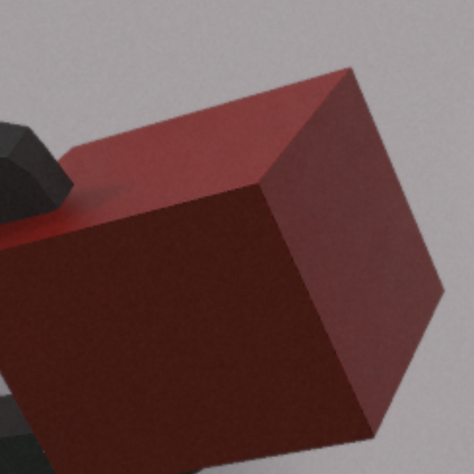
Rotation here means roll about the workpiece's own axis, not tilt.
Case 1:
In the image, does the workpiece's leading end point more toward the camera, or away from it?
toward
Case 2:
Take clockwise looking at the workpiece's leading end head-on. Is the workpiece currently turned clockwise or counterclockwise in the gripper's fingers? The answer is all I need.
clockwise
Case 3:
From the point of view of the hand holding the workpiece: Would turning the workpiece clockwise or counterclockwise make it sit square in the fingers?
clockwise
